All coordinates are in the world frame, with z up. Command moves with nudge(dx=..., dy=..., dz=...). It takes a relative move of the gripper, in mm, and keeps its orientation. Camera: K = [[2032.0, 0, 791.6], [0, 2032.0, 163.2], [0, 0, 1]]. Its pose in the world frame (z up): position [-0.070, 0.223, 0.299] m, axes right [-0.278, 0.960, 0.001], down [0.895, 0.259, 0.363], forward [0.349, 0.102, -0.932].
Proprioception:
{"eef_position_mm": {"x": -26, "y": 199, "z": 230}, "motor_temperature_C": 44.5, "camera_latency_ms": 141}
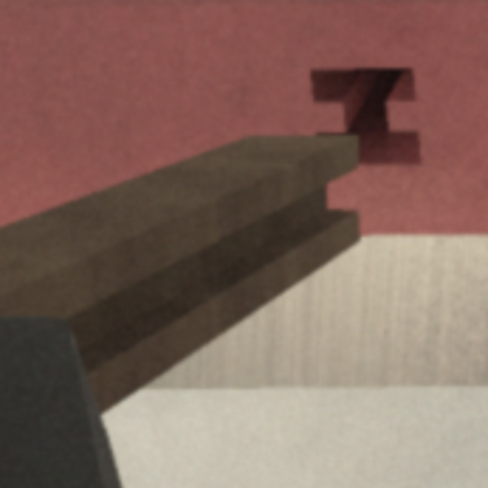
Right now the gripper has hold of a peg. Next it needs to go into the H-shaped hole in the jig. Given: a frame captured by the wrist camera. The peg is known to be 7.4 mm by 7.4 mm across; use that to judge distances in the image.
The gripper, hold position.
nudge(dx=0, dy=0, dz=0)
